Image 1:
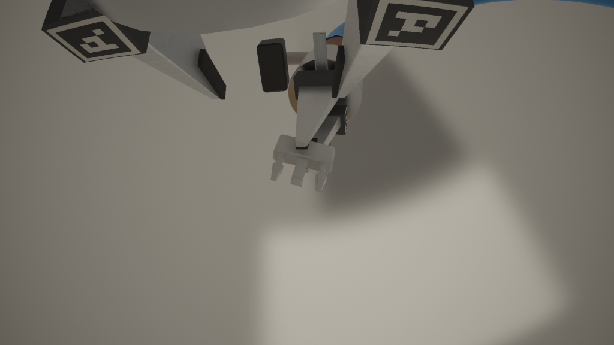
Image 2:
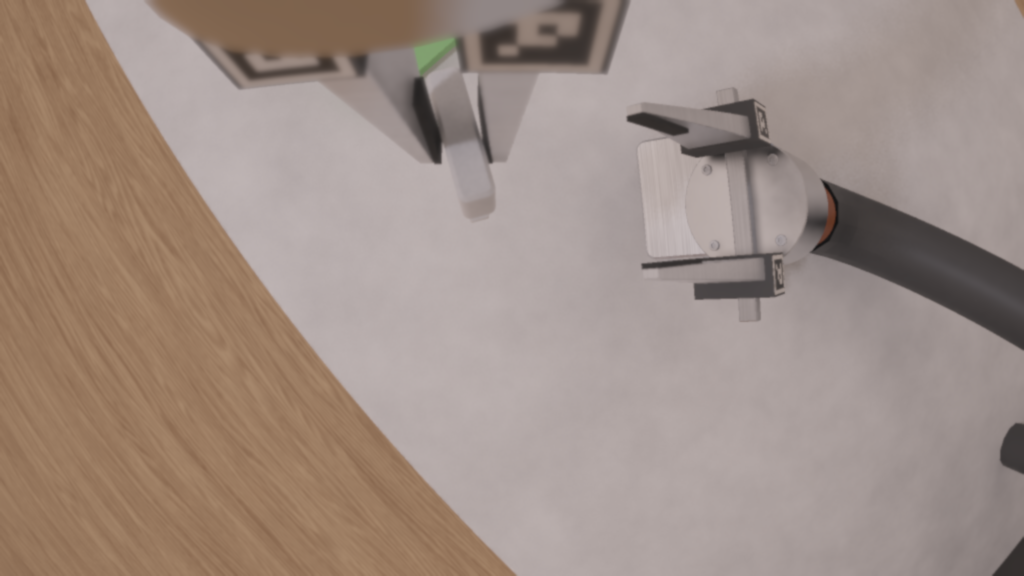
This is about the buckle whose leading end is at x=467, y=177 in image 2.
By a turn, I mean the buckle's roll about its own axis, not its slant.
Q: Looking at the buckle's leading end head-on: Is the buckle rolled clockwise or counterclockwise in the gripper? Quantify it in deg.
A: 16 degrees clockwise
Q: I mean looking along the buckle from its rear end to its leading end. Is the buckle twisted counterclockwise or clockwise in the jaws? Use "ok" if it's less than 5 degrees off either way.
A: Counterclockwise
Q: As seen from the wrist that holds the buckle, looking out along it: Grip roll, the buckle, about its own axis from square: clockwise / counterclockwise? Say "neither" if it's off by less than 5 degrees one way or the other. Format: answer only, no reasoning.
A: Counterclockwise
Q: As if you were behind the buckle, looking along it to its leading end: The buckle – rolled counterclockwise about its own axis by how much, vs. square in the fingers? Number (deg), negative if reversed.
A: 16
